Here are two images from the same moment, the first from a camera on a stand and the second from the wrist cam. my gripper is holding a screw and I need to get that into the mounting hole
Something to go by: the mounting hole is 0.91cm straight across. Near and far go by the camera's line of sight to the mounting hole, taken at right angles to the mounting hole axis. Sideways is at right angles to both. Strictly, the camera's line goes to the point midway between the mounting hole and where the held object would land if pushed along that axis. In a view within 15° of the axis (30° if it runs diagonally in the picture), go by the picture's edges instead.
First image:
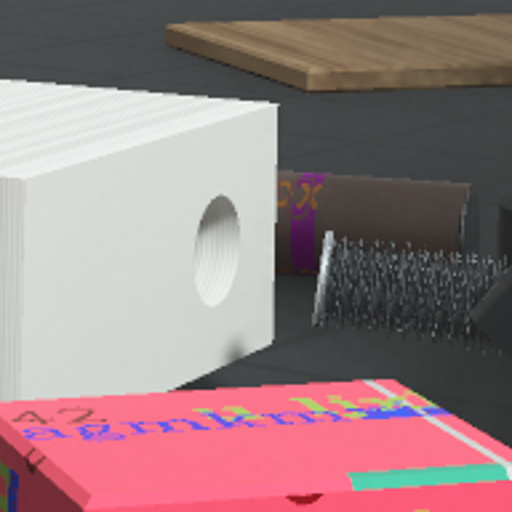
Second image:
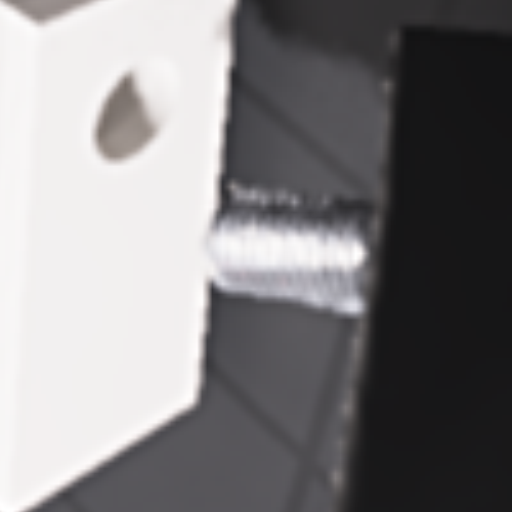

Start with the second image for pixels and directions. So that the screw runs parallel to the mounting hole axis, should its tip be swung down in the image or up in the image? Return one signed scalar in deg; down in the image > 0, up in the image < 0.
-19

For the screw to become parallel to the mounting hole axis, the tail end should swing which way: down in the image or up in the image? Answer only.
down

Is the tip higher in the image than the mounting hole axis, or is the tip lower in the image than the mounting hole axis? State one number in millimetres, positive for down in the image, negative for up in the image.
3.5

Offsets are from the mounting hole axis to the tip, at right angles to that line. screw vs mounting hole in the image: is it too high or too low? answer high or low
low

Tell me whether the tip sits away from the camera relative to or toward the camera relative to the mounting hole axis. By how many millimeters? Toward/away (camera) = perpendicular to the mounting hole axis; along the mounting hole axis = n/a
away, 3.9 mm

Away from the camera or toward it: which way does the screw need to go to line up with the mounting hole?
toward
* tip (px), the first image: (319, 278)
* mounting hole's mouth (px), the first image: (217, 250)
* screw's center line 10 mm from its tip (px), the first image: (443, 297)
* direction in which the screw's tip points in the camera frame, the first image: [-0.99, -0.14, 0.07]
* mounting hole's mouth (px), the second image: (136, 111)
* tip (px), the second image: (234, 236)
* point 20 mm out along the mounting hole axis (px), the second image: (319, 236)
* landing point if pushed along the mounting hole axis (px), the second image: (133, 165)
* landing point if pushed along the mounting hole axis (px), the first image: (190, 263)
